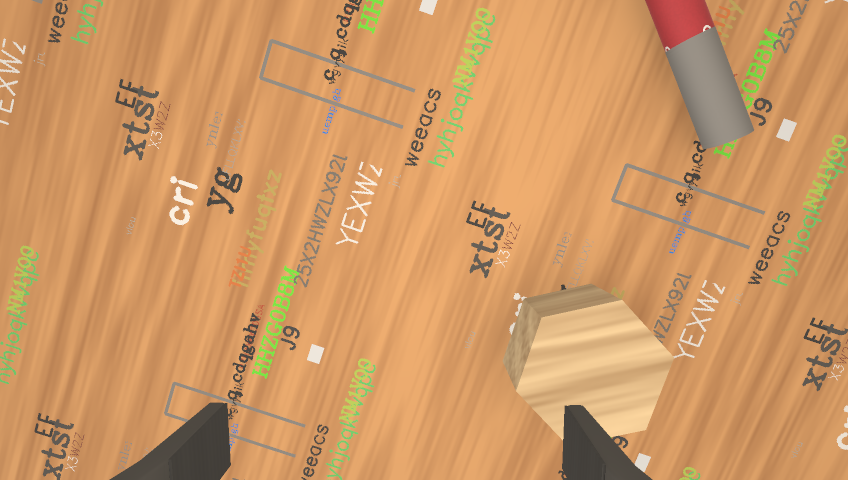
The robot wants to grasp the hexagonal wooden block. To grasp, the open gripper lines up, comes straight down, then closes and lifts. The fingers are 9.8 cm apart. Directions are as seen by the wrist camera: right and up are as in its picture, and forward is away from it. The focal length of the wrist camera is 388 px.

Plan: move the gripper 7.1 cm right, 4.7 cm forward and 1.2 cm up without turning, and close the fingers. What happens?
It's held firmly, and lifts cleanly.

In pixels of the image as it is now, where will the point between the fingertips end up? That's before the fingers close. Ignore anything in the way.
[574, 349]

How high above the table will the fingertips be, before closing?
0.6 cm
